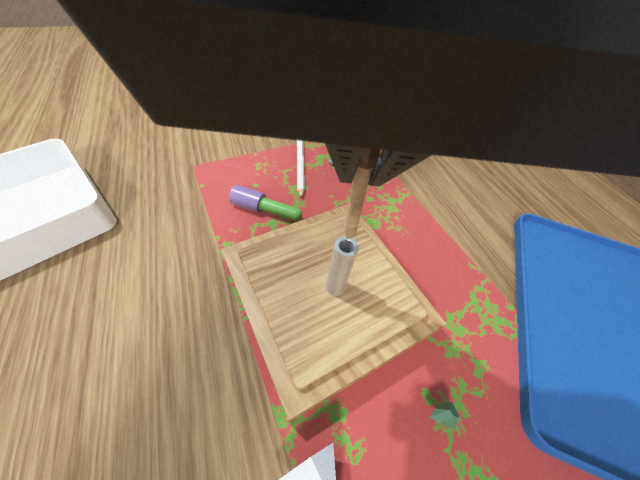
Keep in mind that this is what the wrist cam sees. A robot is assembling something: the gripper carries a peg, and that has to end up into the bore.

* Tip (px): (348, 237)
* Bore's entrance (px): (346, 245)
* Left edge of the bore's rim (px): (339, 243)
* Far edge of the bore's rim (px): (348, 240)
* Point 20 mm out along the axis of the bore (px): (352, 225)
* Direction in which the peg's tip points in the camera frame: [-0.07, 0.68, 0.73]
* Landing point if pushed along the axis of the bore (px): (346, 245)
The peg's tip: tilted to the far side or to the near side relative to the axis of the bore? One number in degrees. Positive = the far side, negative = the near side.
-5.7
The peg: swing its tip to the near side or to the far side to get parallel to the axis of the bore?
Far side
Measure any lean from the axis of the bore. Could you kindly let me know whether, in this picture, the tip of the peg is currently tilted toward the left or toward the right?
The tip is tilted toward the right.
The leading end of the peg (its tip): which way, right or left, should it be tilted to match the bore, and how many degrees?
Left, 2.4°
